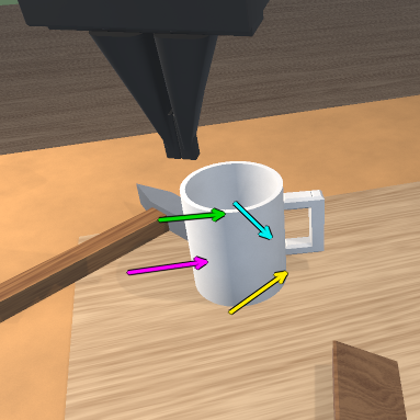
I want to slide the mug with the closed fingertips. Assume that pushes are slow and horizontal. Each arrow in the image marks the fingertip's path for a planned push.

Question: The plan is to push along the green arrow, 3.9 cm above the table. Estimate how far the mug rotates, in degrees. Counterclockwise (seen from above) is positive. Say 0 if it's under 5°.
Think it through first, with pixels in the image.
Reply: The push goes from [159, 219] to [222, 214].
In the image, it goes mostly right.
The center of mass is at [246, 238]. Projected to the push's height, it's at [245, 231].
The push's line passes above the center of mass.
Pushing right, above the center of mass, turns it clockwise.
Answer: -18
